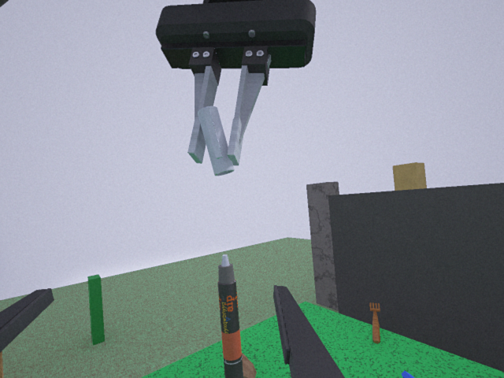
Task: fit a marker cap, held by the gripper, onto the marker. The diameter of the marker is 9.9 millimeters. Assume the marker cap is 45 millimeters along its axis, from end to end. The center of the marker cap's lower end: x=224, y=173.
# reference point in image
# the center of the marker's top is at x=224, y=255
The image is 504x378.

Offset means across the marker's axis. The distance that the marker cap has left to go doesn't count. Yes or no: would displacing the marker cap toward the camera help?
Yes
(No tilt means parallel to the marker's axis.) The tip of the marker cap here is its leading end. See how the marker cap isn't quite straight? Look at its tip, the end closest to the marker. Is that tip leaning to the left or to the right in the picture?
Right
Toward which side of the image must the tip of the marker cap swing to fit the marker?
Left
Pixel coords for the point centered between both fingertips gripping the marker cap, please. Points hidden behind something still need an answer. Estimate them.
x=213, y=159
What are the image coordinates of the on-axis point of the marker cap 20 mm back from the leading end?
x=217, y=145
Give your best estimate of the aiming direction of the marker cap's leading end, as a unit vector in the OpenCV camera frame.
[0.27, 0.96, -0.05]
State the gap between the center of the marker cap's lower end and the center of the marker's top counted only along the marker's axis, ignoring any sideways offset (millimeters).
52.1
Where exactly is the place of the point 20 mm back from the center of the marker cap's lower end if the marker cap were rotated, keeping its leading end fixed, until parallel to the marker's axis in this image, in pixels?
x=222, y=143
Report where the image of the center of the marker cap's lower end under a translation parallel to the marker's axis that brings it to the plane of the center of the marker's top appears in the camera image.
x=230, y=250
